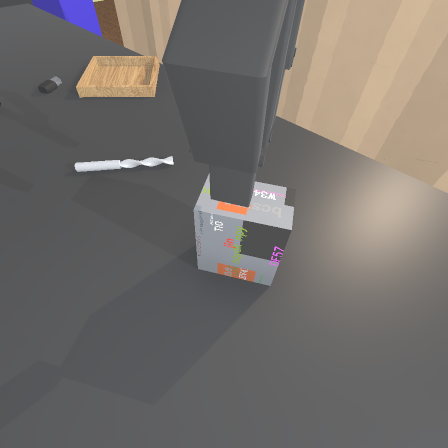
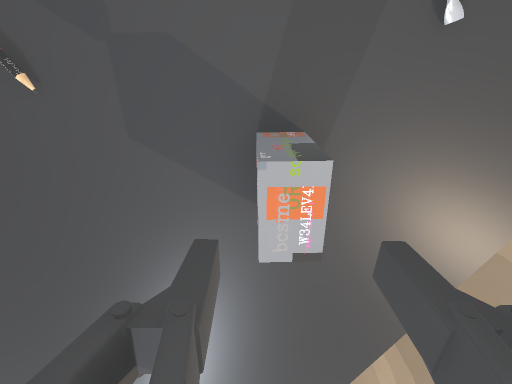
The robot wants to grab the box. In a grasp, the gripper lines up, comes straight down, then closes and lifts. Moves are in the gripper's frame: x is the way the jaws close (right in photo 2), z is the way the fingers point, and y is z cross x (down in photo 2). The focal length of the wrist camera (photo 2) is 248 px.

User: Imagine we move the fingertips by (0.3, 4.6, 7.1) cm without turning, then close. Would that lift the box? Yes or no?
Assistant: No

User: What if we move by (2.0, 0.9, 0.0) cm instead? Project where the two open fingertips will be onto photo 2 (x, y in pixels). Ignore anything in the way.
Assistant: (267, 275) and (418, 277)

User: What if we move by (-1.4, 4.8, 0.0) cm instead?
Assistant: (194, 338) and (326, 338)

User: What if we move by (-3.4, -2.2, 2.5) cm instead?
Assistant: (150, 183) and (289, 185)

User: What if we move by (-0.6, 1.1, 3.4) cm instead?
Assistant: (217, 234) and (334, 235)

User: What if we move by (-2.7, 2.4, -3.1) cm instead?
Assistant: (128, 376) and (321, 376)

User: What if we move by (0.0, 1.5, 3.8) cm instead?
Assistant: (229, 236) and (340, 237)

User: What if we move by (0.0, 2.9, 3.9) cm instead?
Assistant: (229, 255) and (336, 256)

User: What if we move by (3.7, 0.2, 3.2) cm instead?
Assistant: (297, 222) and (418, 223)
